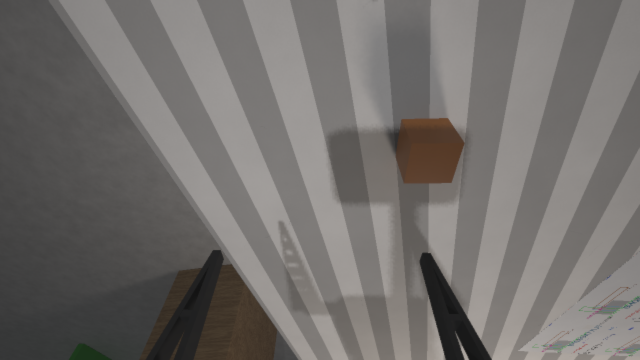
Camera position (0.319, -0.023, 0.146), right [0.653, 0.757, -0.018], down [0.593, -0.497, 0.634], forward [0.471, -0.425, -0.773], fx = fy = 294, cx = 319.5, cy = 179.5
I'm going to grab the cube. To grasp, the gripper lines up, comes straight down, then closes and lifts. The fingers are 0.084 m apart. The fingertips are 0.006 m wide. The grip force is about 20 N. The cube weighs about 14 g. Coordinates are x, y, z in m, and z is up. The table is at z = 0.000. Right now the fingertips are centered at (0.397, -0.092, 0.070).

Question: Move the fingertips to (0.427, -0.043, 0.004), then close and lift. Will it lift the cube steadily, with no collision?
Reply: Yes.

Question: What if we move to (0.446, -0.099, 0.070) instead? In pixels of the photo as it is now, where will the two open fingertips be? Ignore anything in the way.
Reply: (290, 304) and (455, 307)

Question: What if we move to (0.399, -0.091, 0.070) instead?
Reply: (226, 255) and (424, 257)

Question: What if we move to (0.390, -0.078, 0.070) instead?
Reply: (229, 231) and (444, 233)

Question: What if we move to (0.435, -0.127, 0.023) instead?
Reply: (256, 244) and (383, 245)
